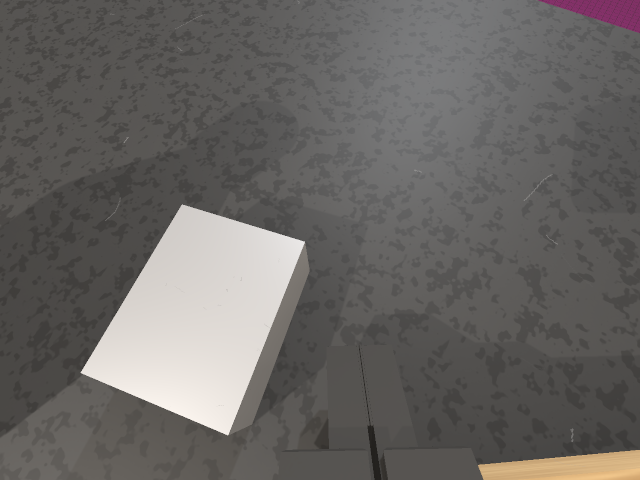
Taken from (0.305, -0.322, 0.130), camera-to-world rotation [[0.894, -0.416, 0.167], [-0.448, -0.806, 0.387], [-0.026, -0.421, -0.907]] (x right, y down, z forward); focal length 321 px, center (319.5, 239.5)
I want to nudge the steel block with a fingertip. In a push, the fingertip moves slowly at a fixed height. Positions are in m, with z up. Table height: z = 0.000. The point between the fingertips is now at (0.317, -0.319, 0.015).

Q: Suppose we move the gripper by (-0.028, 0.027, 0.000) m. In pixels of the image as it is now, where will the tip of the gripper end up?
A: (250, 328)

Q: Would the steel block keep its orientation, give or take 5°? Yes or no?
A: Yes

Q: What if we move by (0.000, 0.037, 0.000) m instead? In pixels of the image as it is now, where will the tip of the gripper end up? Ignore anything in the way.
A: (309, 268)

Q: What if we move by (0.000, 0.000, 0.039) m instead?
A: (372, 348)

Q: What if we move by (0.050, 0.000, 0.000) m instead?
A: (478, 295)

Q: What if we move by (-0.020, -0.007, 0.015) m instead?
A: (310, 419)
